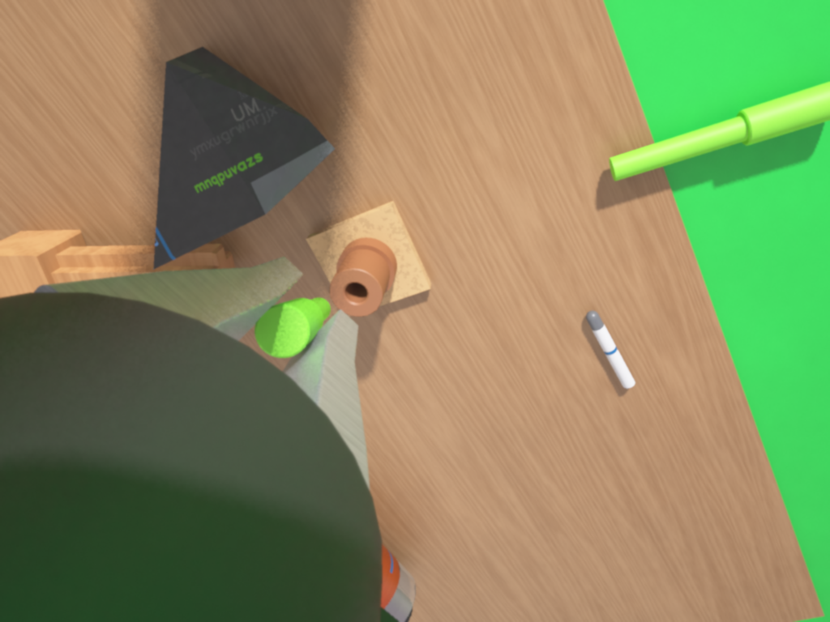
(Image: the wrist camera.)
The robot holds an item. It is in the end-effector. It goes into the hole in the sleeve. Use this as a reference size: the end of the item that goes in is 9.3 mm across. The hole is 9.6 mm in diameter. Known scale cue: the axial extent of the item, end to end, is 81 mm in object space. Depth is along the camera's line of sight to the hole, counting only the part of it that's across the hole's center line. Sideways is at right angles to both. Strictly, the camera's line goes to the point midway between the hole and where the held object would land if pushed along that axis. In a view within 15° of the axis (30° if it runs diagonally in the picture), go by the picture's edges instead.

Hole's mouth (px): (355, 293)
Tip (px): (318, 309)
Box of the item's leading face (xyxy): [306, 297, 330, 320]
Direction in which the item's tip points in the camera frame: [-0.07, -0.07, 0.99]
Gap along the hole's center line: 12.3 mm
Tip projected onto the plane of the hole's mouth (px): (326, 295)
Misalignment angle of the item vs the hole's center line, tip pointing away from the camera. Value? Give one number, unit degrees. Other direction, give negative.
27.4
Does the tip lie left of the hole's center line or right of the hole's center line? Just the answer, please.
Left
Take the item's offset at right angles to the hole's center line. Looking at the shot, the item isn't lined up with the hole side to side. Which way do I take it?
Right
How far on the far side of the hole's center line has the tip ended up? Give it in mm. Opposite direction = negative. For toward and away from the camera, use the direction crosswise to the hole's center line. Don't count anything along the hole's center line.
6.8
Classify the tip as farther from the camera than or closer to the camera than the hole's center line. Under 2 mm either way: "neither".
Farther
